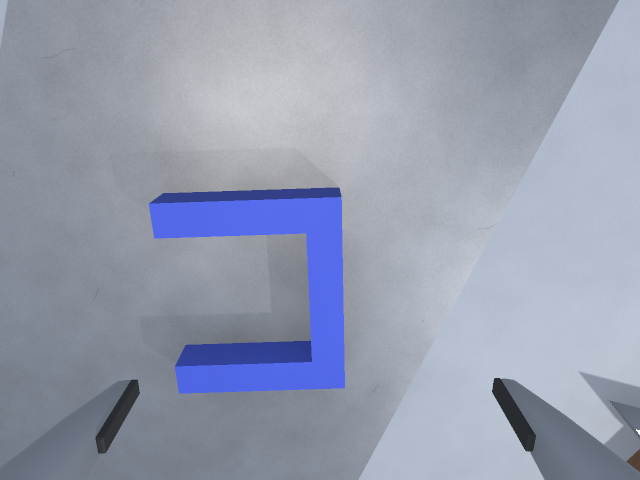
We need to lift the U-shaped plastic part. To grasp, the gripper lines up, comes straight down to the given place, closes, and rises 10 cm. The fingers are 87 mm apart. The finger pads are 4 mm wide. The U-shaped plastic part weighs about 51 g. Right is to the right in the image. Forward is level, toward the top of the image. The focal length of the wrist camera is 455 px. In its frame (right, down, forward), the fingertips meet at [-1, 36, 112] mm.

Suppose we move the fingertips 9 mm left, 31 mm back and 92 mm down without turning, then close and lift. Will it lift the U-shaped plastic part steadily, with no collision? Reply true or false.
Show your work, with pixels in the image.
Open fingertips: [201, 315] and [390, 315]
Their height above the table: 7 mm
Way in: clear.
The fingers overlap it by 11 mm from their tips.
Width at the pads: 14 mm
Once gripped, the pads press on it head-on.
Weight: about 51 g
Center of mass: [276, 293], 26 mm horizontally from the middle of where it's gripped
The pads can hold that.
Answer: true
